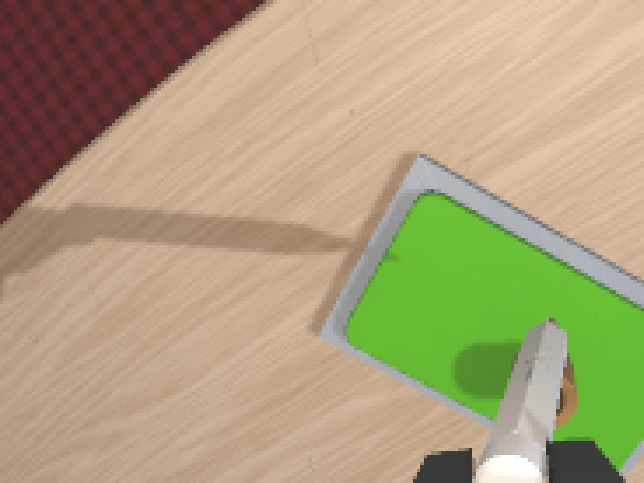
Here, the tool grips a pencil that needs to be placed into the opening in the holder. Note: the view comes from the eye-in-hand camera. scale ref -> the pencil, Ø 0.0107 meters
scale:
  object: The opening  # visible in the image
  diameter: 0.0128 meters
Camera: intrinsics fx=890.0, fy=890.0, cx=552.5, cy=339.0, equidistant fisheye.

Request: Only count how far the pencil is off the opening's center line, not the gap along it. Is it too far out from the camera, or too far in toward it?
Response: Too far in toward the camera, 39.1 mm.
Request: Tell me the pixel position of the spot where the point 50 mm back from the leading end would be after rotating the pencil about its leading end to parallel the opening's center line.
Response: (562, 406)
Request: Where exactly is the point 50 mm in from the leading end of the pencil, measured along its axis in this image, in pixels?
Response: (537, 377)
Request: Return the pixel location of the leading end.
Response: (553, 319)
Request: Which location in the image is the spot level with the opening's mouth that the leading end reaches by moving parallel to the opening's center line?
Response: (548, 279)
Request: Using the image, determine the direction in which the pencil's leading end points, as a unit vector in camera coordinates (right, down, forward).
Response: [0.06, -0.26, 0.96]
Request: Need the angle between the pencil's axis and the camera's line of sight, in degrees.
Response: 14°
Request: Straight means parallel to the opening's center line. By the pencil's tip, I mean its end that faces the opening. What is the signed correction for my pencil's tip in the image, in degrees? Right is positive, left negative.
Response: -5°
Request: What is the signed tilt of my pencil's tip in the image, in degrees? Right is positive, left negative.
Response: 5°
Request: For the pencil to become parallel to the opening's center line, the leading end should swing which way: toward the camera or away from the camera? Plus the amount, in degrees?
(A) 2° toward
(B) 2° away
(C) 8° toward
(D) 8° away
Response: C
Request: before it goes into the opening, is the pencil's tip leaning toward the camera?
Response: no
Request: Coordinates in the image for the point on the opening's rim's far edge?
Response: (547, 419)
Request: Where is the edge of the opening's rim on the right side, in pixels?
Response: (566, 399)
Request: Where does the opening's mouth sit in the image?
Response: (545, 401)
